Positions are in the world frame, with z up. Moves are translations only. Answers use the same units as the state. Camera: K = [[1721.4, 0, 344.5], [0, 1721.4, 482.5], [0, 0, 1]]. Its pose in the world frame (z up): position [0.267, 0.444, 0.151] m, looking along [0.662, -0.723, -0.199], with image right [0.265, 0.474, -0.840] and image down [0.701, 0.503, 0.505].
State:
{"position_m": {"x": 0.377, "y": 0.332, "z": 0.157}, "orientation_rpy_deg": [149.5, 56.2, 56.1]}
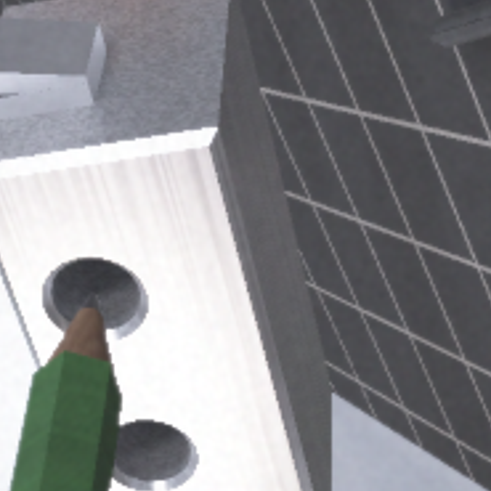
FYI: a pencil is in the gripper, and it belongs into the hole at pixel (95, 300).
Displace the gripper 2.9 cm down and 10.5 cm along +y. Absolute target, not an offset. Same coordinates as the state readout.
{"x": 0.377, "y": 0.437, "z": 0.128}
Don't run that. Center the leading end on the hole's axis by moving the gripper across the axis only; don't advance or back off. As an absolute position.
{"x": 0.391, "y": 0.328, "z": 0.163}
